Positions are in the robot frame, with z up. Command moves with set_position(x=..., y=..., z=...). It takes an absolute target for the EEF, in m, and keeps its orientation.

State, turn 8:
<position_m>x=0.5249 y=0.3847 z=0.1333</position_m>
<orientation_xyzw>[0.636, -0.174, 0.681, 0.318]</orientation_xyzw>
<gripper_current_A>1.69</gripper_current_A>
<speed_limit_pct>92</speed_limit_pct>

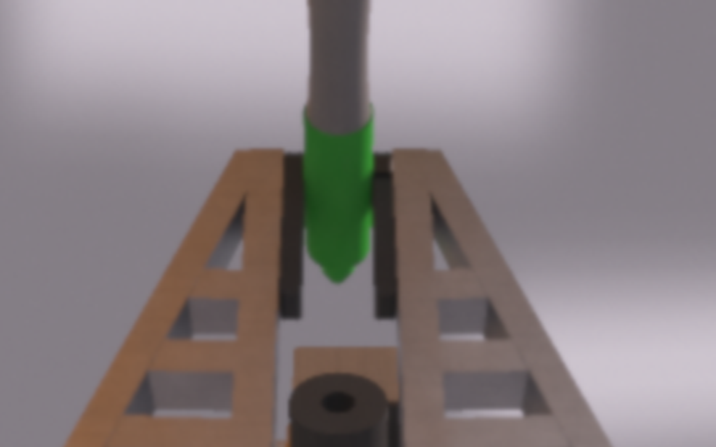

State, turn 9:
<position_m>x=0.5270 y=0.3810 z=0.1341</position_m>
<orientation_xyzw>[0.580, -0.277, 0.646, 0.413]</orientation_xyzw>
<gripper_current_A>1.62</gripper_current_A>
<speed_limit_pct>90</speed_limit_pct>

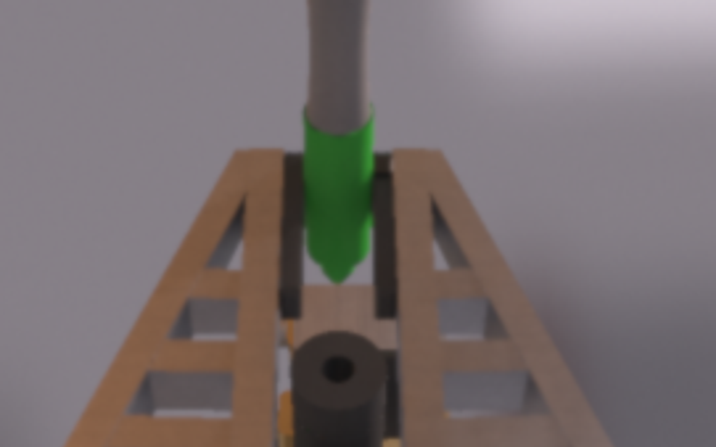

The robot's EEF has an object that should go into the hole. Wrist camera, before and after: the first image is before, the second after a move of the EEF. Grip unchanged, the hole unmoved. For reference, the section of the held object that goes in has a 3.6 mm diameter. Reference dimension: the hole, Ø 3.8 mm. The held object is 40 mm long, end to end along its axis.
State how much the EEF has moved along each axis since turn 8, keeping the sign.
x=0.0021 y=-0.0037 z=0.0008
